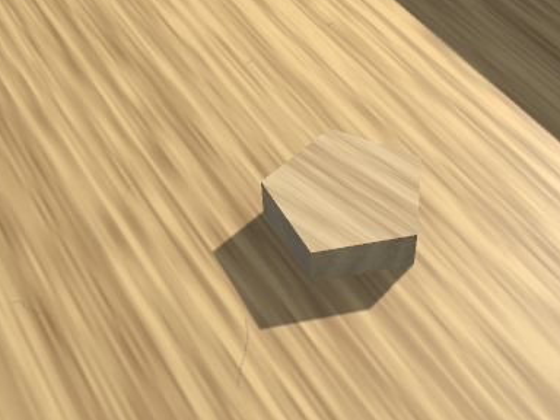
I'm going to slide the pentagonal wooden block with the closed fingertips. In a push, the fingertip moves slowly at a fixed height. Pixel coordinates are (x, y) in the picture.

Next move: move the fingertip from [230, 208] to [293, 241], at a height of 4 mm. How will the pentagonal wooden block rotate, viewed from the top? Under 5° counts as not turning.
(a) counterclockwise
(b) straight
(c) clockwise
a
